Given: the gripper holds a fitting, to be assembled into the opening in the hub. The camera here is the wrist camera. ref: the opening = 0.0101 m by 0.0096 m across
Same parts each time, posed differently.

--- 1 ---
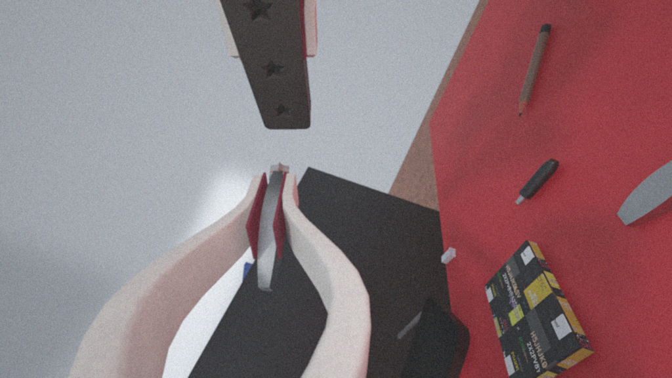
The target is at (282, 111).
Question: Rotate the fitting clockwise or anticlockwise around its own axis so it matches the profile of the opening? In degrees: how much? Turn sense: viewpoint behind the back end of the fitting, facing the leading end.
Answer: 2° anticlockwise
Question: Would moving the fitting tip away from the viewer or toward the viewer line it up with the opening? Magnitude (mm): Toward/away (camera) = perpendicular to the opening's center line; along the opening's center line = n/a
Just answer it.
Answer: 3.9 mm toward
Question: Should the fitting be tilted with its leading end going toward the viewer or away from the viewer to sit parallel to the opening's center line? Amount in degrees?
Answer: 2° toward

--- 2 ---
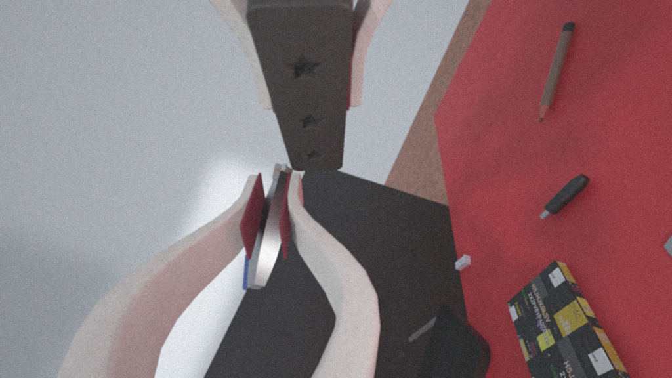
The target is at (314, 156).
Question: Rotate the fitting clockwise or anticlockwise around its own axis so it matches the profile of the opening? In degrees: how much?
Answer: 28° anticlockwise
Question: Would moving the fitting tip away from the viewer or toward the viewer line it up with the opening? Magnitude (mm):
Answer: 10.0 mm toward
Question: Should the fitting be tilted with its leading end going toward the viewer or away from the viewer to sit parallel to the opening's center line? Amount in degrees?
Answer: 7° toward

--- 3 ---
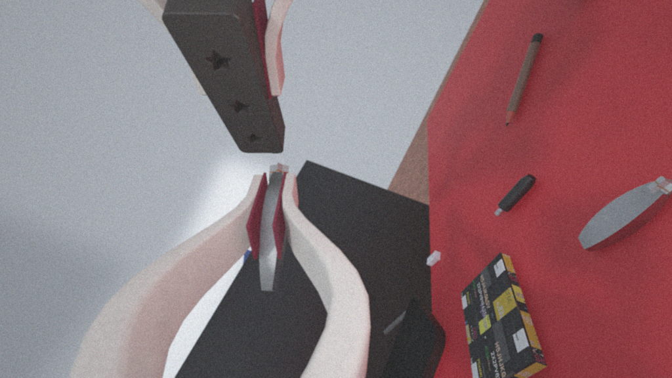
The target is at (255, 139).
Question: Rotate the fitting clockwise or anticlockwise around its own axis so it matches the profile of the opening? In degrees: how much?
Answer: 0°
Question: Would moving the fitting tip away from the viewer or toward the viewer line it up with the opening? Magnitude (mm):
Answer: 14.0 mm away
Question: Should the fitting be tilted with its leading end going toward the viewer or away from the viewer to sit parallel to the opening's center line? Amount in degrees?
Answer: 0°

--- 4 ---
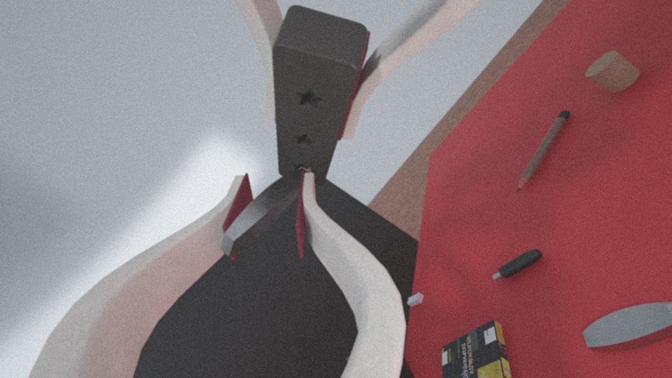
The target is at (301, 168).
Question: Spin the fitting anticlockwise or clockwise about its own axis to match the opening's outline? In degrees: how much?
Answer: 6° anticlockwise
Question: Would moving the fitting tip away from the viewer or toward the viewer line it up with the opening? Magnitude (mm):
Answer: 1.8 mm away
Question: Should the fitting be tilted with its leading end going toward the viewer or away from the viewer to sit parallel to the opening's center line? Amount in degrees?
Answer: 28° toward

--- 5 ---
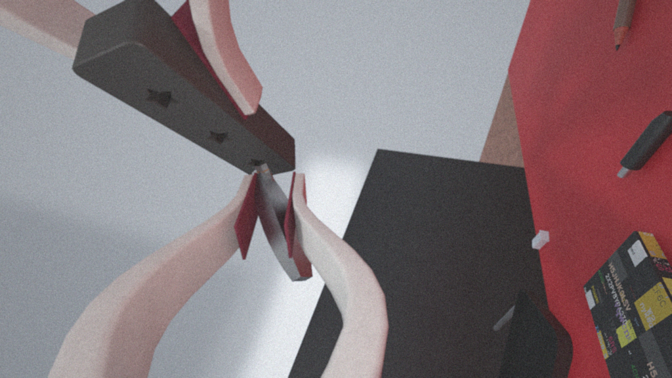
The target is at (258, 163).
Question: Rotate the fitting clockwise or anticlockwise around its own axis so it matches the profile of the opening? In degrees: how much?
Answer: 4° clockwise
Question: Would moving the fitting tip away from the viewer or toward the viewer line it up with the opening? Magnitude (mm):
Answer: 1.4 mm toward
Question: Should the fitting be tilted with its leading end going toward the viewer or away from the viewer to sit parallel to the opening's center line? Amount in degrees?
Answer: 12° toward

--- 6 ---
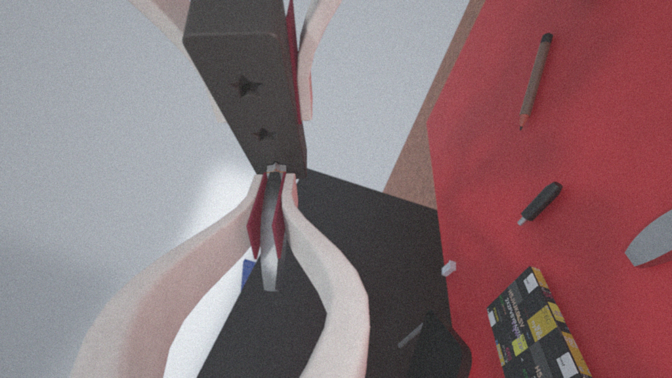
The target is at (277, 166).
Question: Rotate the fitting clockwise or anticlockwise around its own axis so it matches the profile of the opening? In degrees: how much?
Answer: 0°
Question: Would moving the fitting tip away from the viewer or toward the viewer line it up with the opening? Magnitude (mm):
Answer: 0.0 mm
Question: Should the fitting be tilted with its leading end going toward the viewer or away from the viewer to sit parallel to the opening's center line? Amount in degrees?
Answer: 0°

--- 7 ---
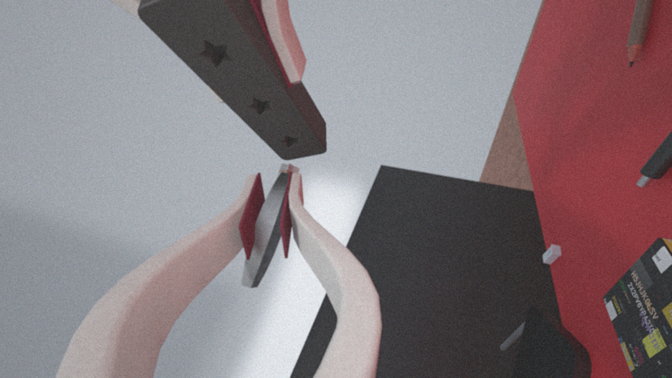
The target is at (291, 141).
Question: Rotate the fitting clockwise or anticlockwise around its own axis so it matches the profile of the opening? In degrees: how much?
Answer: 18° anticlockwise
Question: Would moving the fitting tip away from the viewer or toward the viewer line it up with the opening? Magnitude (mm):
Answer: 4.8 mm toward
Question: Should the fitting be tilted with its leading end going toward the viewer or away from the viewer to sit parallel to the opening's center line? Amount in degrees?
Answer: 10° away

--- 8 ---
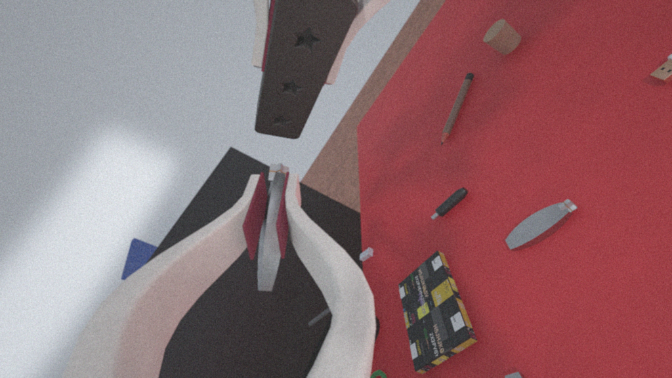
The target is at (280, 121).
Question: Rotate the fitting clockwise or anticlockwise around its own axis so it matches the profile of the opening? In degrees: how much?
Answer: 1° anticlockwise
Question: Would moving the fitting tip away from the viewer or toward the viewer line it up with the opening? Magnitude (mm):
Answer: 3.9 mm away
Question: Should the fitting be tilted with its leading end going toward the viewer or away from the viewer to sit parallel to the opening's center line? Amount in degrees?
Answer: 2° away
